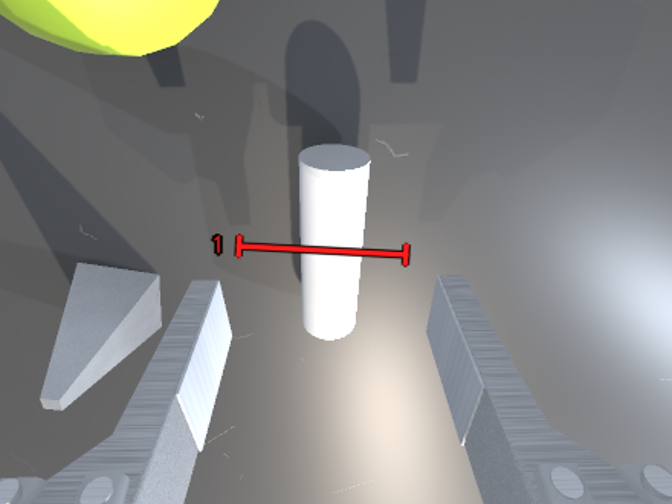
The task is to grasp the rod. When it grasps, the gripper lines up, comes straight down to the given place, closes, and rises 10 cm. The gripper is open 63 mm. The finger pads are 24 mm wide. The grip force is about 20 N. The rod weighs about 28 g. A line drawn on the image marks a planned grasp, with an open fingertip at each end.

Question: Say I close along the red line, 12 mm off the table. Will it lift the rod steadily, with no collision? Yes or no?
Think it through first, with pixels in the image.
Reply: Open fingertips: (239, 246) and (405, 254)
Way in: clear.
The fingers overlap it by 11 mm from their tips.
Width at the pads: 22 mm
Once gripped, the pads press on it about 5° from head-on.
Weight: about 28 g
Center of mass: (331, 249), 0 mm horizontally from the middle of where it's gripped
The pads can hold that.
Answer: Yes
